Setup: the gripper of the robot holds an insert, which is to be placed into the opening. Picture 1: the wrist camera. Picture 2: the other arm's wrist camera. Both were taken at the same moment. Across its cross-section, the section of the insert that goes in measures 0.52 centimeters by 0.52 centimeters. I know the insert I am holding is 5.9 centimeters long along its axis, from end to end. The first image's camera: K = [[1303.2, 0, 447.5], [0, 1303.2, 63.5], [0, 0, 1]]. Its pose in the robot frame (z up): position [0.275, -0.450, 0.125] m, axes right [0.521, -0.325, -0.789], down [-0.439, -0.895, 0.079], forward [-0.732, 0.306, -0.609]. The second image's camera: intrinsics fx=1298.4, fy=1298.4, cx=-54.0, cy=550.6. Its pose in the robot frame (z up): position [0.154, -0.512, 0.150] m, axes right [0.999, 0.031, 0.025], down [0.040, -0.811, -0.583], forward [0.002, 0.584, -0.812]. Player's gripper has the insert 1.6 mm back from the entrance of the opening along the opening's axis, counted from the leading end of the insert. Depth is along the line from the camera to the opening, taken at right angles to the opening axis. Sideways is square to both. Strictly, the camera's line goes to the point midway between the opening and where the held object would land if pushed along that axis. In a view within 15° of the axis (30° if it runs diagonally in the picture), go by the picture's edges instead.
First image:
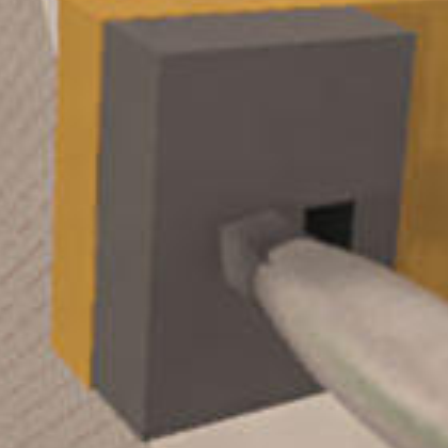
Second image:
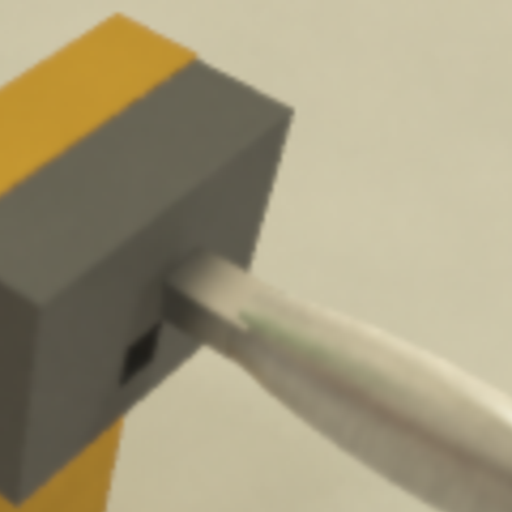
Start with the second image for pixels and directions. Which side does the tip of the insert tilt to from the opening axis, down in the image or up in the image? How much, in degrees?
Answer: down, 1°
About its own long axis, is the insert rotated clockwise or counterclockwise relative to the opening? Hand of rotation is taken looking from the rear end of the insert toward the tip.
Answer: counterclockwise
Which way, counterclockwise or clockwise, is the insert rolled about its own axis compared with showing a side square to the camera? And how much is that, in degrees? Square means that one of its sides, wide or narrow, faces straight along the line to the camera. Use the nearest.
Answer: Hard to tell from this view: probably between 47° clockwise and 13° clockwise. I'd look again from closer, or from another side.
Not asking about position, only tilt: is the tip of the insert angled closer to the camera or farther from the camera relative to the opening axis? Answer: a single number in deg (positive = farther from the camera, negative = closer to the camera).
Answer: 0
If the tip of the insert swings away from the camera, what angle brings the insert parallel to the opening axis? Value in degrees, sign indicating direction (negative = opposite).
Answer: 0
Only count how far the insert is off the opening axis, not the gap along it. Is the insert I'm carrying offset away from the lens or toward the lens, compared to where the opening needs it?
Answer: It's offset toward the lens.
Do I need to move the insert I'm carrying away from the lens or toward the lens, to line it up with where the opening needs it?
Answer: I need to move it away from the lens.
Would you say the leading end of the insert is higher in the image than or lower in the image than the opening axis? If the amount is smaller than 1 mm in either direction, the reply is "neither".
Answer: higher
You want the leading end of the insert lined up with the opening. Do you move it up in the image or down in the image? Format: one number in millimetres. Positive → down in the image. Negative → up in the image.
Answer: 7
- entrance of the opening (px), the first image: [328, 231]
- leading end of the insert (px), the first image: [247, 242]
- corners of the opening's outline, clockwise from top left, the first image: [305, 208], [355, 200], [350, 254], [301, 264]
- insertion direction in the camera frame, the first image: [-0.61, -0.26, 0.75]
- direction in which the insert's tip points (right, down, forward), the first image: [-0.60, -0.26, 0.76]
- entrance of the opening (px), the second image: [140, 354]
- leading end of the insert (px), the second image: [178, 281]
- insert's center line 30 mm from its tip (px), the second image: [475, 456]
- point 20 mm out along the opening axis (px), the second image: [314, 466]
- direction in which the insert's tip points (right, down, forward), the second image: [-0.73, -0.55, 0.39]
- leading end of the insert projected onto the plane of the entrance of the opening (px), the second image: [164, 272]
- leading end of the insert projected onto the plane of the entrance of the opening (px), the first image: [238, 236]
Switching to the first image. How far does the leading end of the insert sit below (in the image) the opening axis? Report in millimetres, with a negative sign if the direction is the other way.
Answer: 5
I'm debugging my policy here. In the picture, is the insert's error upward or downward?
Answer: Downward
